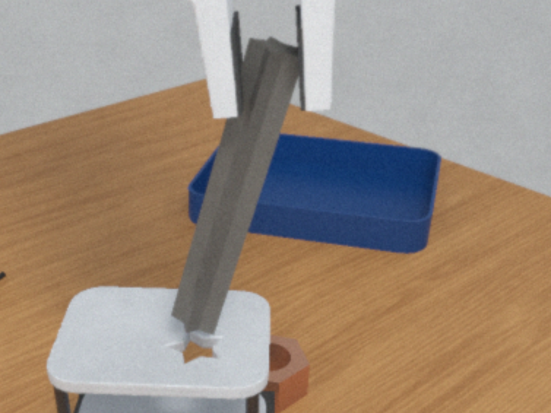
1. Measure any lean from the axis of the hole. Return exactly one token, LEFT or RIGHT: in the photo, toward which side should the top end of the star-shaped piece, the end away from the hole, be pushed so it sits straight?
LEFT

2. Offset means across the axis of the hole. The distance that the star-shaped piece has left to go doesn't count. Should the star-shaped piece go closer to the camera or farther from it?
Closer

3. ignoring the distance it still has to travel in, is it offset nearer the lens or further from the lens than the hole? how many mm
further from the lens, 2 mm

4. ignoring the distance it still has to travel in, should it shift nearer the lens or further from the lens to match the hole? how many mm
nearer the lens, 2 mm
